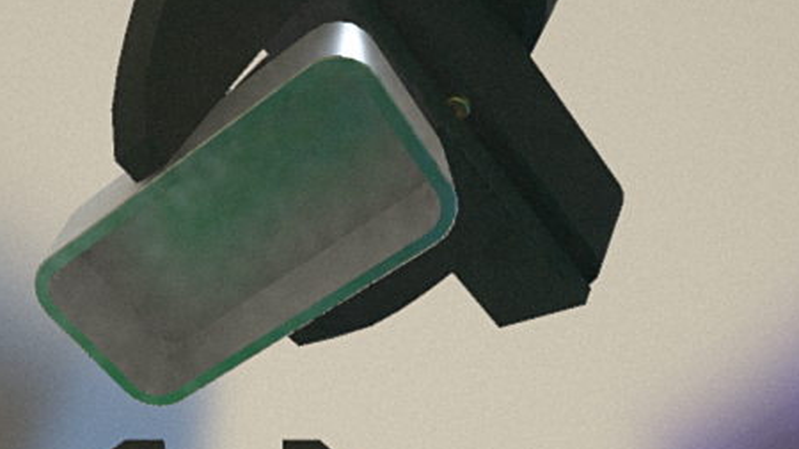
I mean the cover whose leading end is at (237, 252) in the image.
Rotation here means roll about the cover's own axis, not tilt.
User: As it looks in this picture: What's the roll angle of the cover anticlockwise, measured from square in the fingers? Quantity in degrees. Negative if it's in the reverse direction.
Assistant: -4

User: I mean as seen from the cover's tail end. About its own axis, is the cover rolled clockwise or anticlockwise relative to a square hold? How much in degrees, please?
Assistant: 4° anticlockwise

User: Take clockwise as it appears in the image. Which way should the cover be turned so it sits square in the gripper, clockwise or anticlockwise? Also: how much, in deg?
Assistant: 4° anticlockwise
